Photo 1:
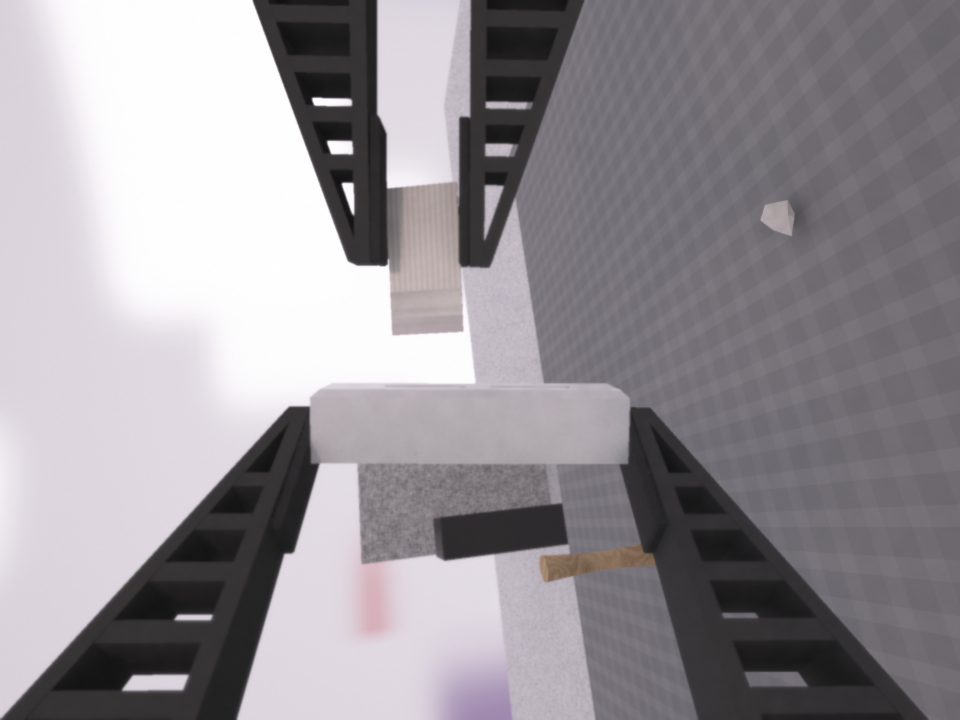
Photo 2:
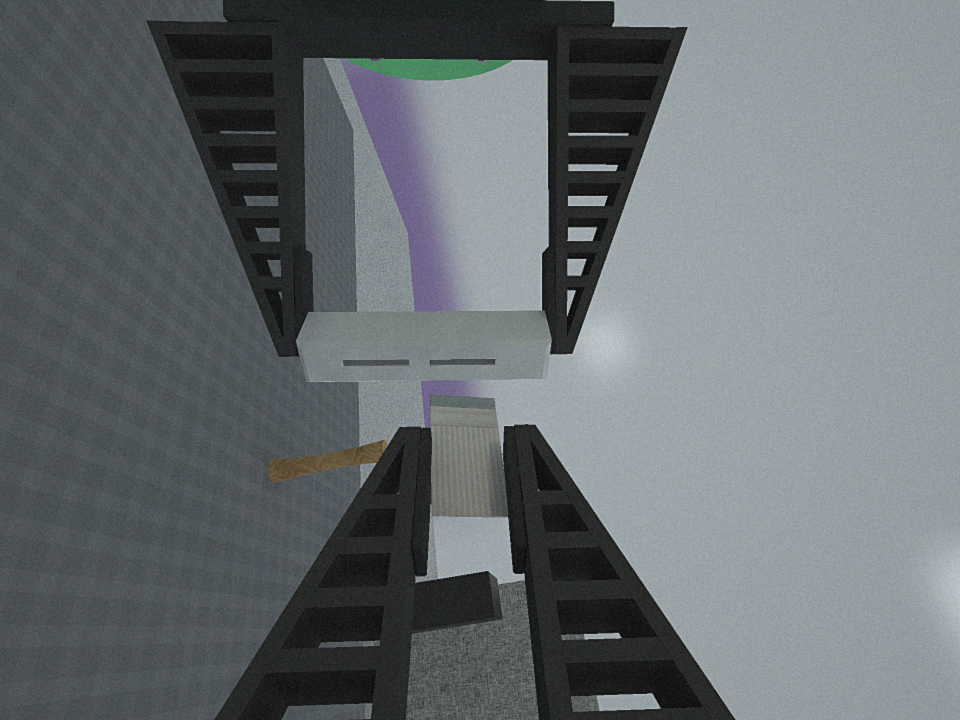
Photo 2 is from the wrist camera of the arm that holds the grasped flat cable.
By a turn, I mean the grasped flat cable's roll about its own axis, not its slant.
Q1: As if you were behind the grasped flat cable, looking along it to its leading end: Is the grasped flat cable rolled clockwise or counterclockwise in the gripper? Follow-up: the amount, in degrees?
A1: Clockwise, 9°
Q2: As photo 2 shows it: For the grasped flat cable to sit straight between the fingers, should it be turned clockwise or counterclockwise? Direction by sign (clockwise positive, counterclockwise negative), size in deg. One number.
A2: -9
